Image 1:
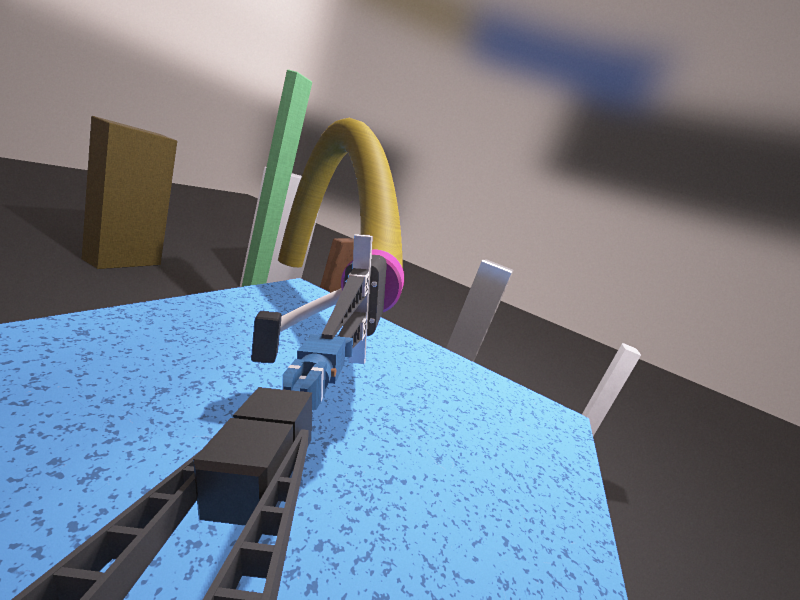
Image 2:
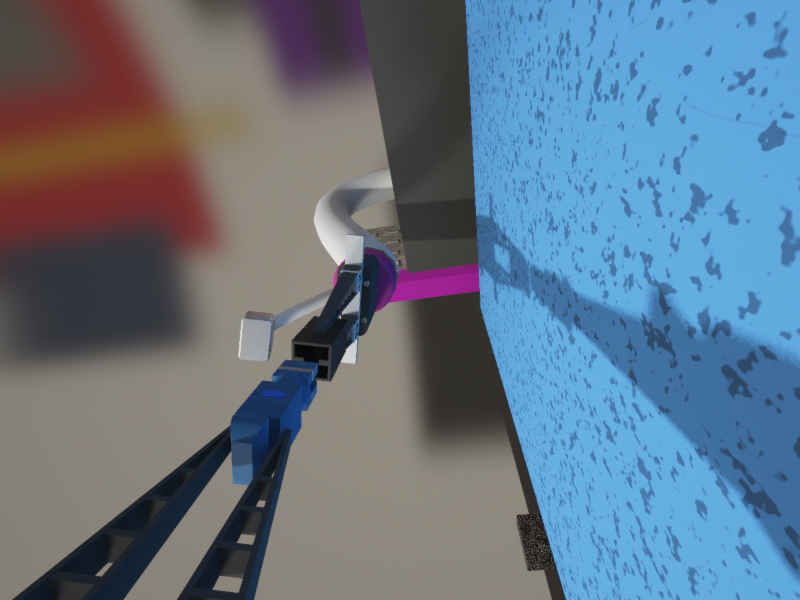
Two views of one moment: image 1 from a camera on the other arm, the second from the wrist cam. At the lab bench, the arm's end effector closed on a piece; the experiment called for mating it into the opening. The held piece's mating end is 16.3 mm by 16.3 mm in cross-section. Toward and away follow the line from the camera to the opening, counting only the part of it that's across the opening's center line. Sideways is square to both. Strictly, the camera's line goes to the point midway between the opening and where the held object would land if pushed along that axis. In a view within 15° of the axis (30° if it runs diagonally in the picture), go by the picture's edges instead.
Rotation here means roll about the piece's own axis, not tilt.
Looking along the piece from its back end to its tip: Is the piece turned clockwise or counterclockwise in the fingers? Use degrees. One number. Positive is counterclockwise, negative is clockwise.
0
